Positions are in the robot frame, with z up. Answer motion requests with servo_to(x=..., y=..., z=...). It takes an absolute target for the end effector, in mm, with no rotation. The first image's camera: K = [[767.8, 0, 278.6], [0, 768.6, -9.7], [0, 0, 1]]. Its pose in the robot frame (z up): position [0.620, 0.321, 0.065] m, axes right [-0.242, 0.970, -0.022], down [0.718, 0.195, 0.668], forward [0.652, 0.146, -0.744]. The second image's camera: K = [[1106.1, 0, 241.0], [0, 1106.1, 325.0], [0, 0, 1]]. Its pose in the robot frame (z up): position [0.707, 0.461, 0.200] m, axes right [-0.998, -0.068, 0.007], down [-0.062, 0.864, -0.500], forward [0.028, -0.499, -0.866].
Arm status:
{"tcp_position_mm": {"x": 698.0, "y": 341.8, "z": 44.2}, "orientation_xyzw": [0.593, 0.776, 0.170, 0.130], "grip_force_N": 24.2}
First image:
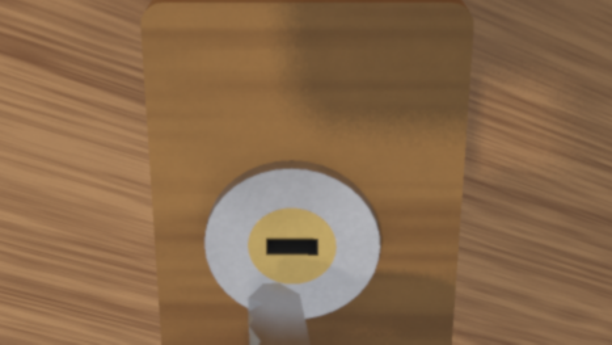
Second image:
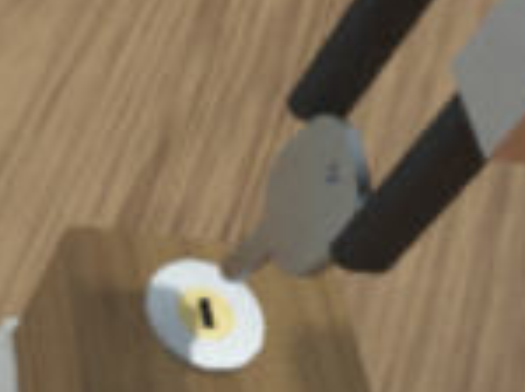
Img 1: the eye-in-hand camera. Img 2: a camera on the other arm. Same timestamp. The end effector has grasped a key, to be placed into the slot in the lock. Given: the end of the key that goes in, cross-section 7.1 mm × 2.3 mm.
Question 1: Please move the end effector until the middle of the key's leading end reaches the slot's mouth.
servo_to(x=701.5, y=345.6, z=35.1)
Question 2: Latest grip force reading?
24.2 N
